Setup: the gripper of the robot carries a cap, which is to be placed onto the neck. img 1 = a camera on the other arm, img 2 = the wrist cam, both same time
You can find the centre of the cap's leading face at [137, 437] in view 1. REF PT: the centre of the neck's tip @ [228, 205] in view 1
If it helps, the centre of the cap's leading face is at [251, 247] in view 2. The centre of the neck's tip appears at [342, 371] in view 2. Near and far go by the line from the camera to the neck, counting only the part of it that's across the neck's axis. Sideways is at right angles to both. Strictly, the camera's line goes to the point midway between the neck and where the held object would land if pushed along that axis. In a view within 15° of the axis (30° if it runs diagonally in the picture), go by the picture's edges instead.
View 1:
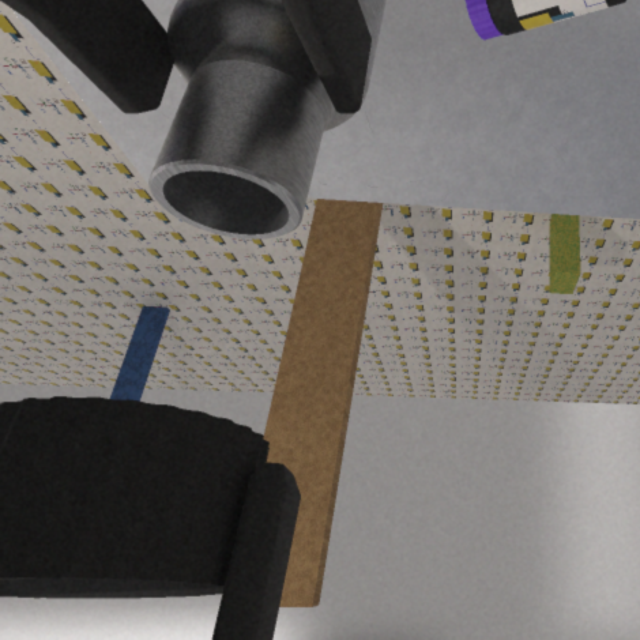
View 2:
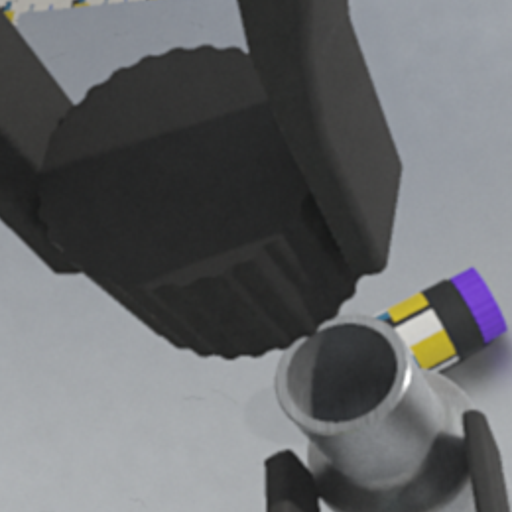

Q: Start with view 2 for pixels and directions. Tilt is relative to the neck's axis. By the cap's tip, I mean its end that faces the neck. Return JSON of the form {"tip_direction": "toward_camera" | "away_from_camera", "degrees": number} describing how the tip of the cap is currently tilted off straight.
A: {"tip_direction": "away_from_camera", "degrees": 1.9}
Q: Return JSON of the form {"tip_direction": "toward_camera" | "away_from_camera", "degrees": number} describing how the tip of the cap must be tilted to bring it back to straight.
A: {"tip_direction": "toward_camera", "degrees": 1.9}
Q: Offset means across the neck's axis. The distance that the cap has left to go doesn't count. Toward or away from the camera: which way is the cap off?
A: Toward the camera
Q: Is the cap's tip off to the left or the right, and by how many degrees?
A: The right, 2.5°
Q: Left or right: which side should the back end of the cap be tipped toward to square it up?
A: Right
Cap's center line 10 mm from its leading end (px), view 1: [98, 551]
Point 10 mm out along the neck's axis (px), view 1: [204, 277]
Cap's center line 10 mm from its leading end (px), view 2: [198, 182]
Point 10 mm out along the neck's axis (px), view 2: [313, 331]
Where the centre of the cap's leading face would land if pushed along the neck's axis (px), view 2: [347, 381]
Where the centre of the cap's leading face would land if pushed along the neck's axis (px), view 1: [217, 198]
